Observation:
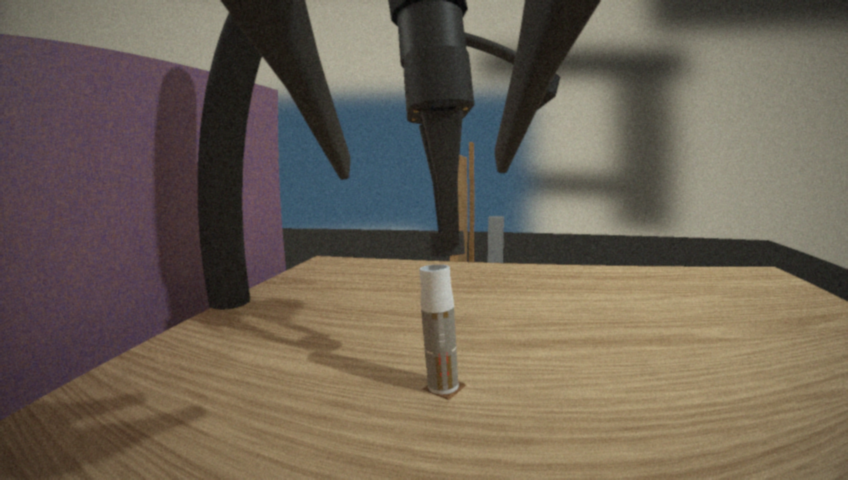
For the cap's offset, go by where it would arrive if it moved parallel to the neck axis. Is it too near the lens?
No
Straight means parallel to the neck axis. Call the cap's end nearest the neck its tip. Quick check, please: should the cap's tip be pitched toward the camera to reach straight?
No
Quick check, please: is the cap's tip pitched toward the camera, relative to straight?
Yes
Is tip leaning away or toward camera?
toward
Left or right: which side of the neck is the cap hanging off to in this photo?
right
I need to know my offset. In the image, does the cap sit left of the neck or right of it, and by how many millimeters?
Right of it, 13.1 mm
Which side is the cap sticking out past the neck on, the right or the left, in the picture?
right
